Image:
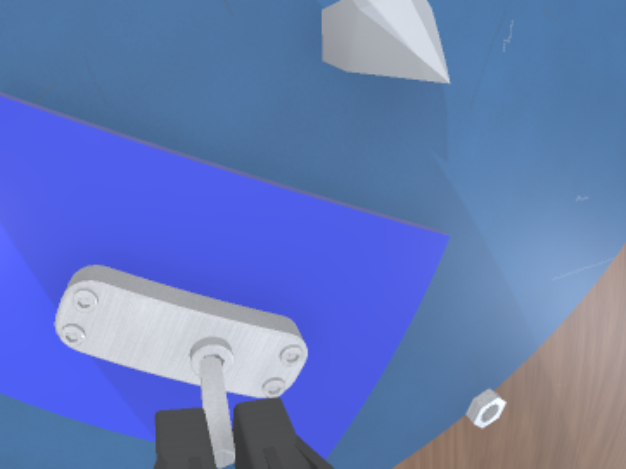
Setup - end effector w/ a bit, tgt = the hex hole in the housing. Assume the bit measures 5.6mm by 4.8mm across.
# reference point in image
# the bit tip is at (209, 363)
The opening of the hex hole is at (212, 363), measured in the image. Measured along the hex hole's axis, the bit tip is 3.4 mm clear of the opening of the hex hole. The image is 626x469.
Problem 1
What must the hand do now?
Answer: Turn the bit 21 degrees clockwise, as seen from its tail end. Shift the bit 0.6 mm to the right and 2.3 mm away from the viewer. Then push it straight in.
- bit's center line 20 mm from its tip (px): (216, 419)
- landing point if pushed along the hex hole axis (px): (208, 356)
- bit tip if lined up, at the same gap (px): (213, 371)
